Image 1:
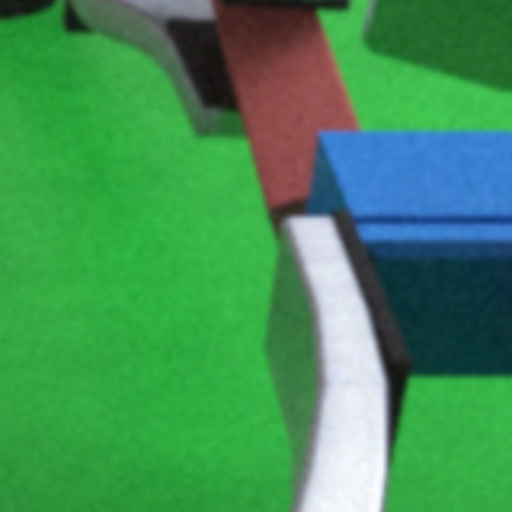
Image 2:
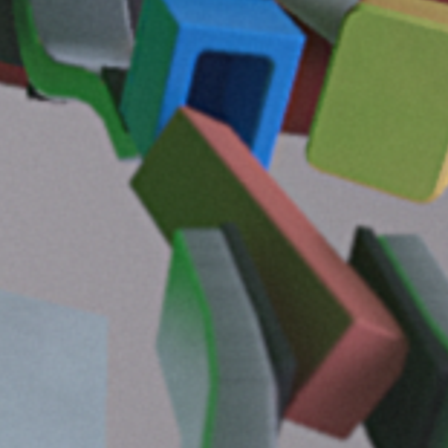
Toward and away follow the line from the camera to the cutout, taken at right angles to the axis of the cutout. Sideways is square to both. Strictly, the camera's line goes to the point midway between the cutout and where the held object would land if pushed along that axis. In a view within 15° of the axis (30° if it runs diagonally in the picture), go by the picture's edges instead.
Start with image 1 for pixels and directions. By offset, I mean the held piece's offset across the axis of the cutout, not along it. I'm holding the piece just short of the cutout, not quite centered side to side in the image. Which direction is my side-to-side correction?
Rightward.
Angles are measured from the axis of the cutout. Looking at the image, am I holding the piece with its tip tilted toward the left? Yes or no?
Yes
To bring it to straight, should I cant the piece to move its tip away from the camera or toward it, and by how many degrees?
Tip toward the camera, 8°
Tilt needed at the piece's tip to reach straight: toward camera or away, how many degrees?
Toward, 8°
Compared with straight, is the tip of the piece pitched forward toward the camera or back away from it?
The tip is pitched back away from the camera.
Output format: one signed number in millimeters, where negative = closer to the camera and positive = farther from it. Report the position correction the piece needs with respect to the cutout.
-2.0
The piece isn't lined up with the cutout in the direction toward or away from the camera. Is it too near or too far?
Too far
